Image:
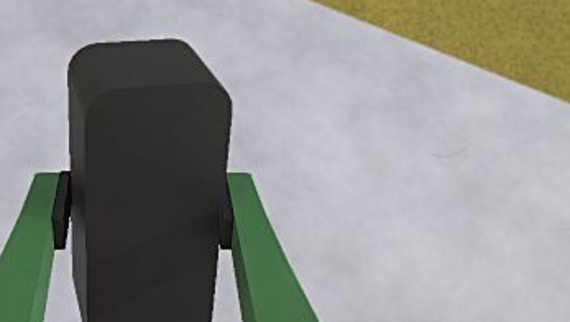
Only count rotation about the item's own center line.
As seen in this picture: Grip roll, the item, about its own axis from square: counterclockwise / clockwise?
clockwise
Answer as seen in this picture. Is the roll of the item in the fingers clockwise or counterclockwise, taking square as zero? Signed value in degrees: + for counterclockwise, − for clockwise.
-2
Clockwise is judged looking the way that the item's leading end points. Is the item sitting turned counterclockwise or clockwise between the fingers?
clockwise
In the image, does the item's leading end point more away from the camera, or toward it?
away
